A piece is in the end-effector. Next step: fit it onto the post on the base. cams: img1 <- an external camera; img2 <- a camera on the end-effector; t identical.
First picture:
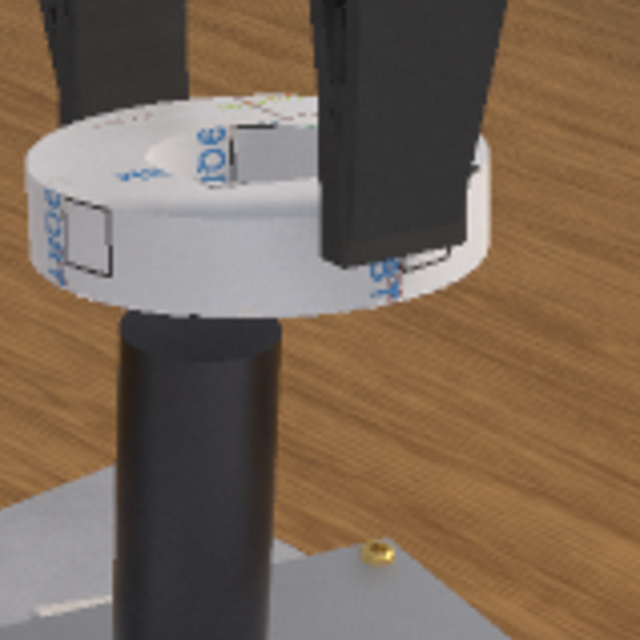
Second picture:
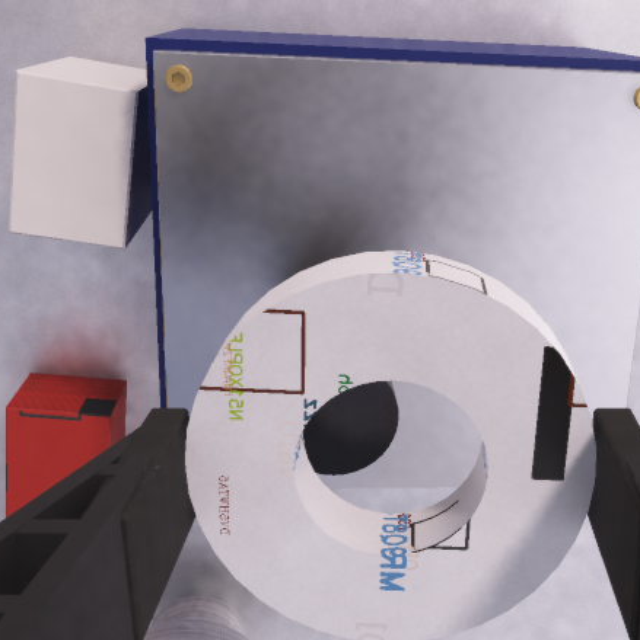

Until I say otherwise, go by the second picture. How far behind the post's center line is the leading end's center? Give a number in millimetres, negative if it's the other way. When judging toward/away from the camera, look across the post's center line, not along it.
-2.1

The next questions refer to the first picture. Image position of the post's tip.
[200, 327]

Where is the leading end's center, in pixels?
[257, 246]

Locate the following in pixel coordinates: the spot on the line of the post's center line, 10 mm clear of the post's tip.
[202, 261]

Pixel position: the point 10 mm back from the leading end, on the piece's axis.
[256, 175]

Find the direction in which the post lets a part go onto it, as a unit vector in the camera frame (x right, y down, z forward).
[-0.01, 0.92, 0.40]

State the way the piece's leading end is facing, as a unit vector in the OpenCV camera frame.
[0.04, 0.95, 0.31]

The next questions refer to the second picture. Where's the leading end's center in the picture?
[392, 434]

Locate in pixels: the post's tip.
[335, 418]

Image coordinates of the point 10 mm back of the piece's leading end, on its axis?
[391, 461]

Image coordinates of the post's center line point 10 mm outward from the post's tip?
[337, 441]

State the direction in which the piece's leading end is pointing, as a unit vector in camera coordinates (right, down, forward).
[0.00, -0.34, 0.94]

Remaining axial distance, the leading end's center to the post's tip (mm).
15.0 mm

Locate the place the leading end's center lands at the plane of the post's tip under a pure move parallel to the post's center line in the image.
[385, 399]

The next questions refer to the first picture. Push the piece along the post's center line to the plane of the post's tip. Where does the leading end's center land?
[253, 347]
